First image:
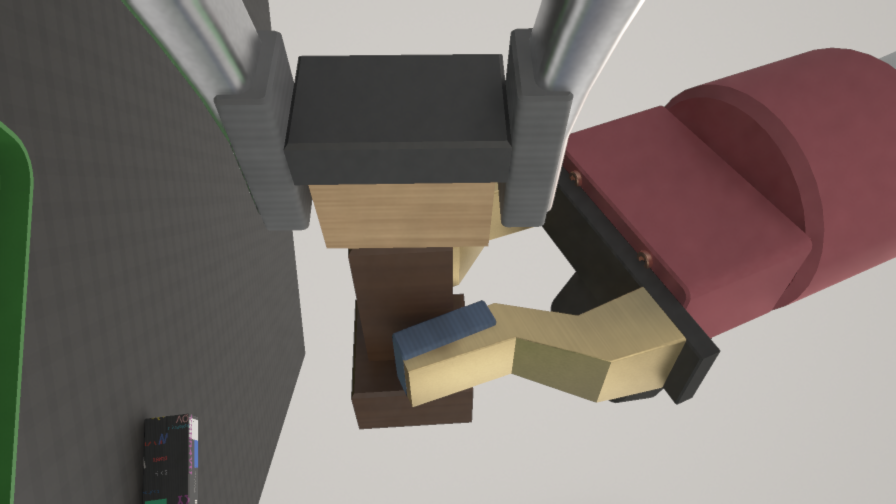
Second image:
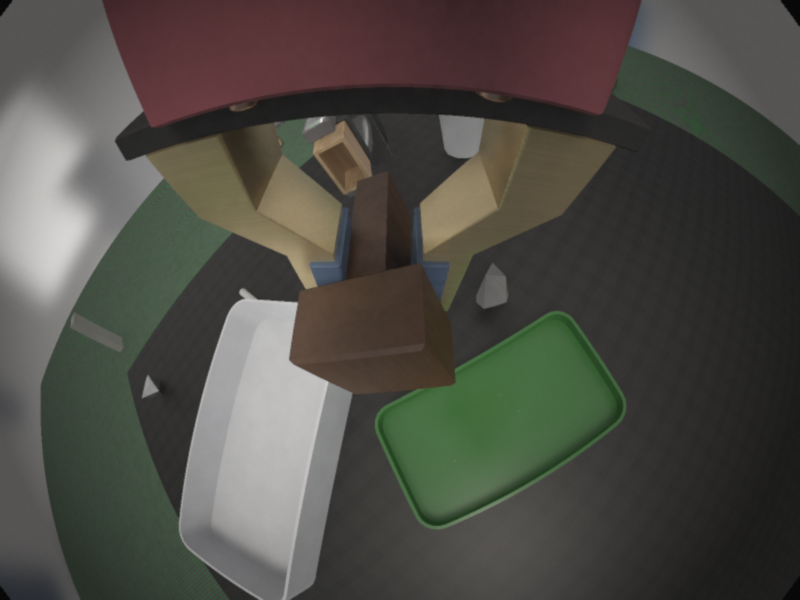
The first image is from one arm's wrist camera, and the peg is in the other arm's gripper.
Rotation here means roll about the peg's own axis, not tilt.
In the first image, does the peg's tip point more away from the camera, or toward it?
toward
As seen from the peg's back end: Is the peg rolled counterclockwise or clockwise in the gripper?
counterclockwise
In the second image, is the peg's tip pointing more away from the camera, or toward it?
away
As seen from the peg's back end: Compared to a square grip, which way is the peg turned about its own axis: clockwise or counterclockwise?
counterclockwise
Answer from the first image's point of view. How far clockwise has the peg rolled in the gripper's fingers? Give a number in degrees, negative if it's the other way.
20.8
